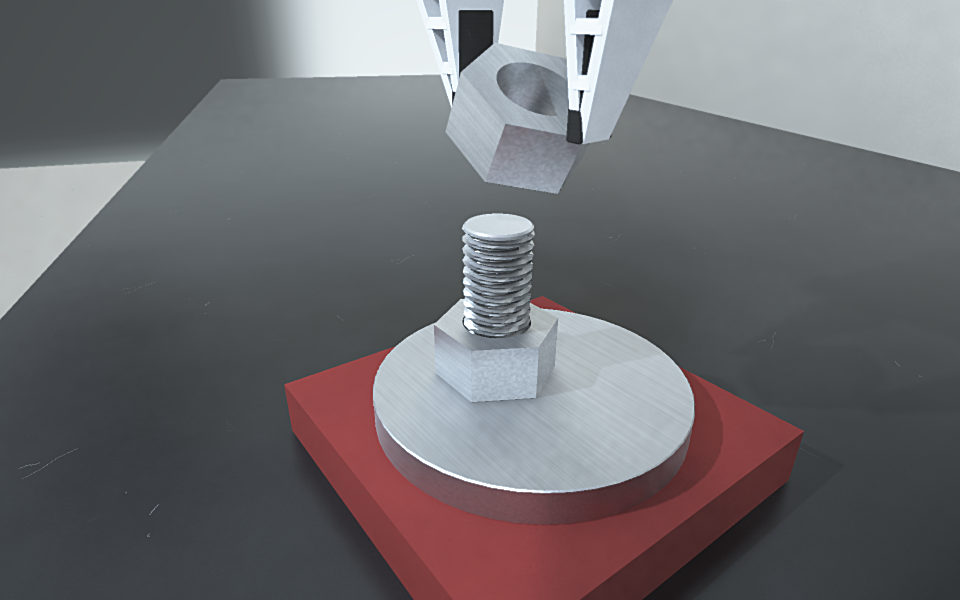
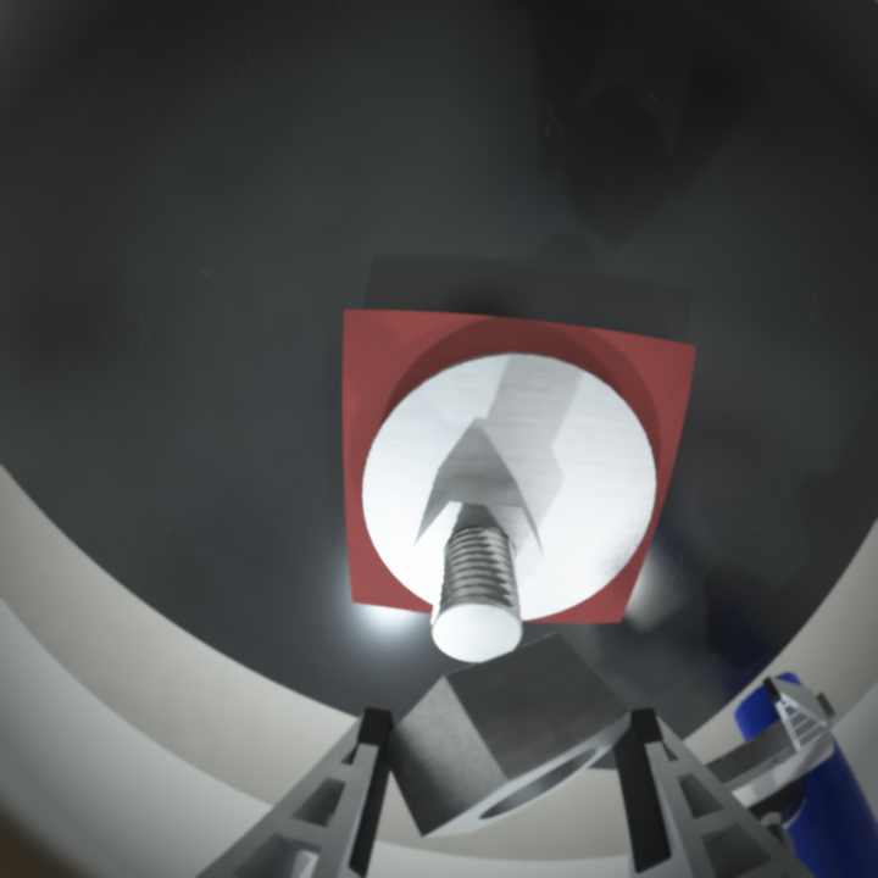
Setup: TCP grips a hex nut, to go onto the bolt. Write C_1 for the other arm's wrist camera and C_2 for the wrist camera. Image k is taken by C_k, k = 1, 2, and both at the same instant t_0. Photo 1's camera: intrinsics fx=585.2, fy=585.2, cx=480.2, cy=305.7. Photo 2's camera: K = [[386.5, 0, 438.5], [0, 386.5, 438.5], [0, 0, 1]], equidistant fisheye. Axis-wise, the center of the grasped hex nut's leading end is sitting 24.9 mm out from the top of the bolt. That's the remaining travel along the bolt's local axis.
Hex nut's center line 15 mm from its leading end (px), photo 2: (525, 765)

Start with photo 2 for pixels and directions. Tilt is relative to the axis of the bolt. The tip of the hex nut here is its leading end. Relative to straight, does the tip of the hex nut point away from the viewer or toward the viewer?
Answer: toward

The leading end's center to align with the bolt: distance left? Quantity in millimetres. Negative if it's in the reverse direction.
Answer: +2.7

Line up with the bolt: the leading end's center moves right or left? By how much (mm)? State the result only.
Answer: 2.7 mm left
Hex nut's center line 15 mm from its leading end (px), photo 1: (531, 104)
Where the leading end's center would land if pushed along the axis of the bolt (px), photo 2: (487, 624)
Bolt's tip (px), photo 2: (476, 635)
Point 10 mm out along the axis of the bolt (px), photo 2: (475, 664)
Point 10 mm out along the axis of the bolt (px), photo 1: (499, 193)
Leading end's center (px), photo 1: (515, 145)

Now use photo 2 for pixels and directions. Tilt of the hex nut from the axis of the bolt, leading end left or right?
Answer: Left

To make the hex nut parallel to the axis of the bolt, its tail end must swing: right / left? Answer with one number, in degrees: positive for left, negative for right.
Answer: +29.3
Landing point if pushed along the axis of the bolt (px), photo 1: (513, 222)

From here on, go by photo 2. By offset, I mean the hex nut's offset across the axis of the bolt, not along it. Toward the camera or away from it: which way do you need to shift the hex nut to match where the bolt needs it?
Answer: Away

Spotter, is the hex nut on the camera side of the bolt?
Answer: Yes
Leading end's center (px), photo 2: (486, 707)
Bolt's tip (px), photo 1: (498, 223)

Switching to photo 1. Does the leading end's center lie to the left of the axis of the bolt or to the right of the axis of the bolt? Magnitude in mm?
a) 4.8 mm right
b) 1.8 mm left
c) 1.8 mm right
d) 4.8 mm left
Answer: a

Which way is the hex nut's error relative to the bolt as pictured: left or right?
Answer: Right
